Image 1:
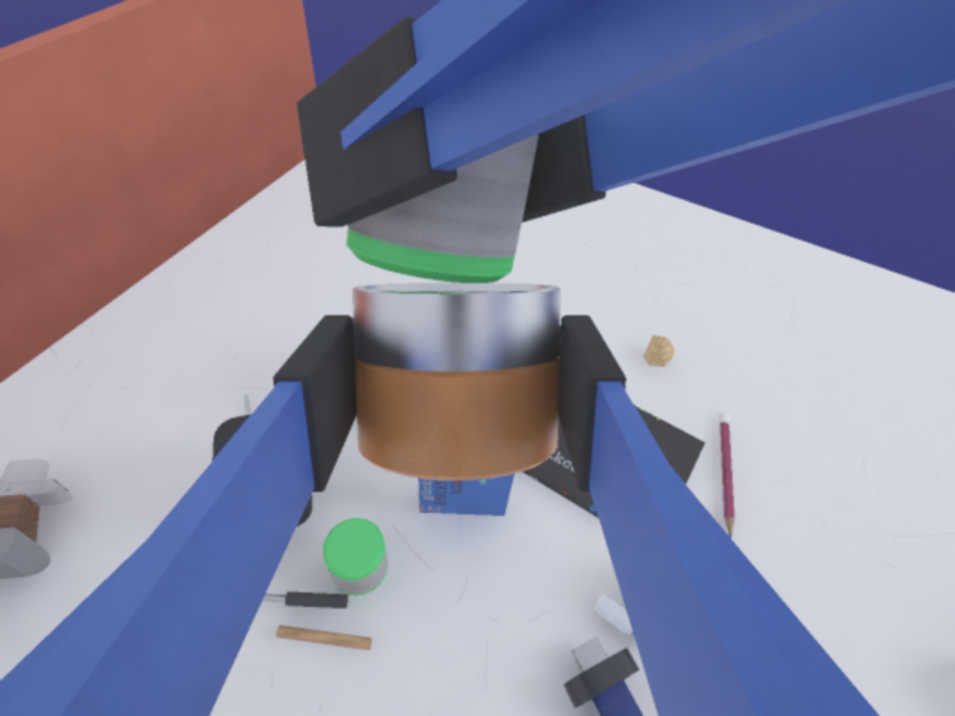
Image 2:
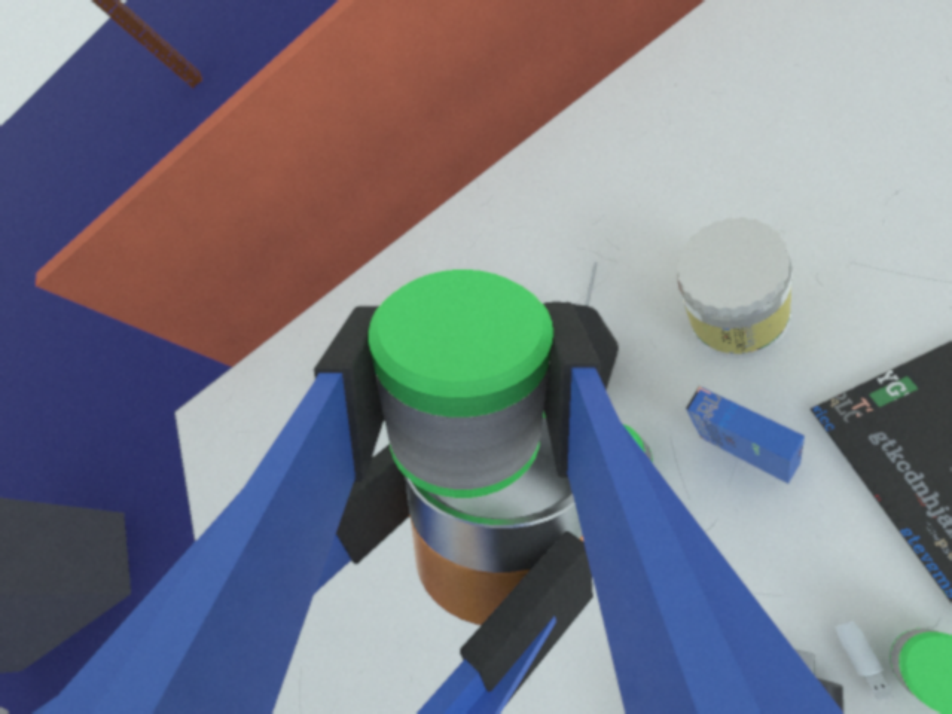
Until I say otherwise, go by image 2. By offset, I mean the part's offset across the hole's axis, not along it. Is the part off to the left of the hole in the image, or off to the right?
It's off to the left.

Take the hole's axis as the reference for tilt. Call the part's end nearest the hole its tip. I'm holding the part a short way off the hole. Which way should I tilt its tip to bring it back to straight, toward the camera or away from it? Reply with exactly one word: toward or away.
toward
